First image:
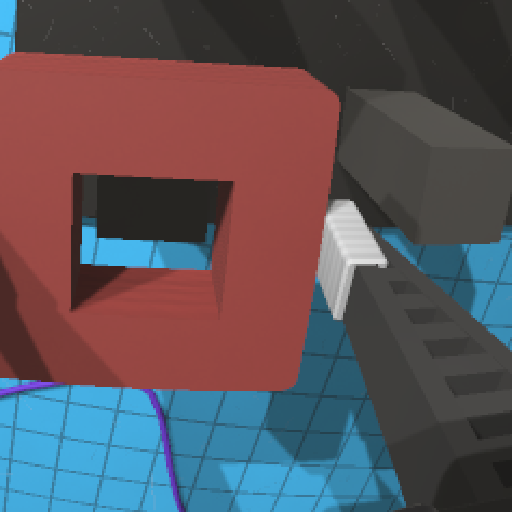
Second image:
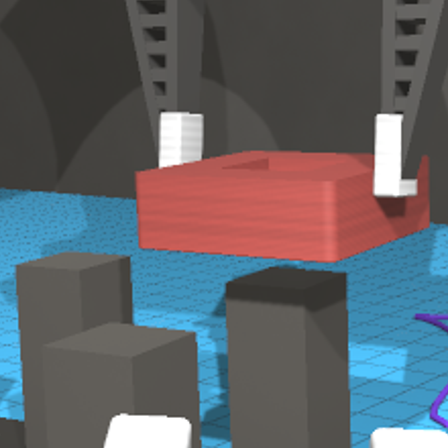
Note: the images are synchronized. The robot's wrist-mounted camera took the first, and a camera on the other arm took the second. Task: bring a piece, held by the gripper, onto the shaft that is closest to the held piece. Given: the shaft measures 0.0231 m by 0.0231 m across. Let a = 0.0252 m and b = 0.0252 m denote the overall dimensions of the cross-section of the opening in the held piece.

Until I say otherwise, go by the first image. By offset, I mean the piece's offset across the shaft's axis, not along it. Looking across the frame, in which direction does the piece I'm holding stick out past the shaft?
To the left.

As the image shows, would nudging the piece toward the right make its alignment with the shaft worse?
No

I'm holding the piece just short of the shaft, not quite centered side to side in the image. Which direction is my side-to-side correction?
Rightward.
